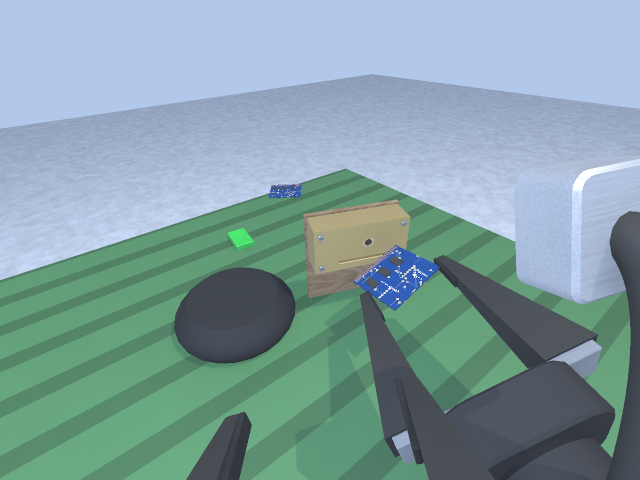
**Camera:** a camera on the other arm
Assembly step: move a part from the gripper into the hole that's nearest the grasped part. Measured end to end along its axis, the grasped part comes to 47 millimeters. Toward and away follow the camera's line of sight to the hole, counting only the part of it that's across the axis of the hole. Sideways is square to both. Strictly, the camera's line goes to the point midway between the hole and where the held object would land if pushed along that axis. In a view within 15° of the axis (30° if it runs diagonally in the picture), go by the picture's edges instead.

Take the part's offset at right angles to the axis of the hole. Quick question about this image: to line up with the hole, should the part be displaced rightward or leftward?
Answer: It should be displaced leftward.
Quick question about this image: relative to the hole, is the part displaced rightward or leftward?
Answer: It's displaced rightward.
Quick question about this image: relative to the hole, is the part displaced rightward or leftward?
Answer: It's displaced rightward.
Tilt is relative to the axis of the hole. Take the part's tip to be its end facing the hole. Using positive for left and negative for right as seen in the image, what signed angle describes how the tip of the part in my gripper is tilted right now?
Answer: 20°
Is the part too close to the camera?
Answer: Yes.
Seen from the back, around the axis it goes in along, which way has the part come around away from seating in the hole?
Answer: Counterclockwise
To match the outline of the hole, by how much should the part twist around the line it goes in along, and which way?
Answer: Clockwise, 19°.
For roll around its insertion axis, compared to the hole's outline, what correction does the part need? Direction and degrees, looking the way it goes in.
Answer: Clockwise 19°
